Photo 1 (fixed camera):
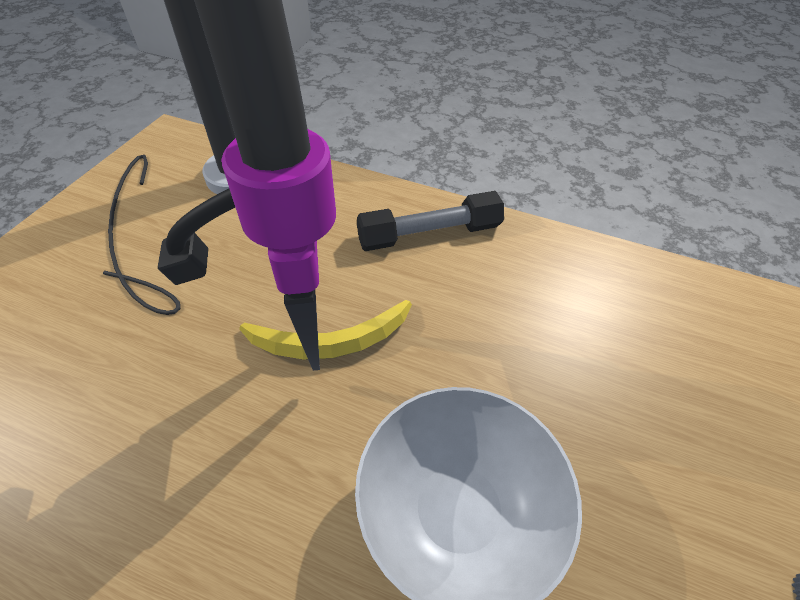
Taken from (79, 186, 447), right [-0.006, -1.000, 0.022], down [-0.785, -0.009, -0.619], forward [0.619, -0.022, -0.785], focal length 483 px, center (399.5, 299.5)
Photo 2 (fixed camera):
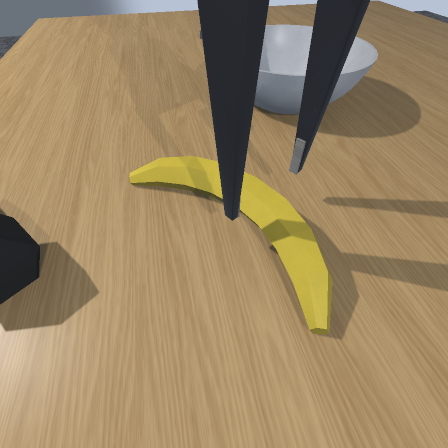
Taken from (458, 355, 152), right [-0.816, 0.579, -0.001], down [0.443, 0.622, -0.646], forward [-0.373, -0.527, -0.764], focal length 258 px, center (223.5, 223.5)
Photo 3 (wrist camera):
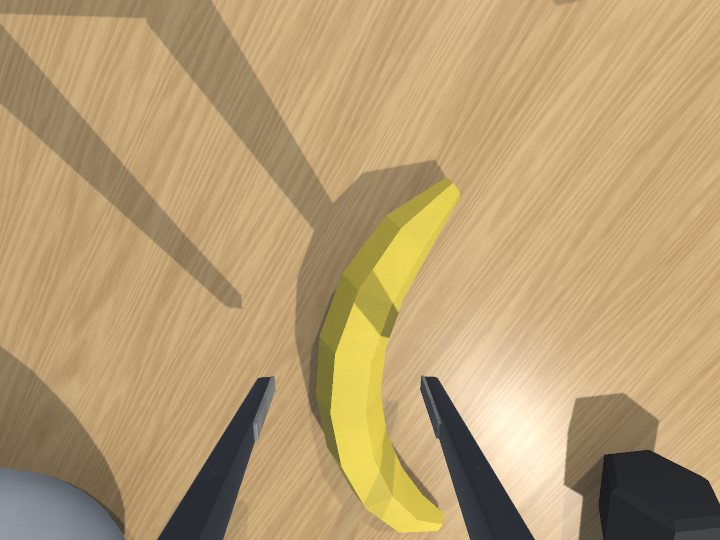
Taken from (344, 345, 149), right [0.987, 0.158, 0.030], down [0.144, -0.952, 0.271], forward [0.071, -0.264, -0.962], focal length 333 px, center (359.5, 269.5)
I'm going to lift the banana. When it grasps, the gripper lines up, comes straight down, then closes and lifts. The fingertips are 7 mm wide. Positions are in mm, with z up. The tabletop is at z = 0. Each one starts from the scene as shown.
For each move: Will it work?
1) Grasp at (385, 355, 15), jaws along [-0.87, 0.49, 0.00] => No
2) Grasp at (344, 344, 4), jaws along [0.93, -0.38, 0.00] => No
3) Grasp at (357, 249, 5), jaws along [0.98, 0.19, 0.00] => Yes
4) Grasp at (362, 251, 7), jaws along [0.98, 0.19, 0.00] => Yes
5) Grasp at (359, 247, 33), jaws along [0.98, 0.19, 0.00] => No
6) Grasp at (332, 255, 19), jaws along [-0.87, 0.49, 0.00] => No
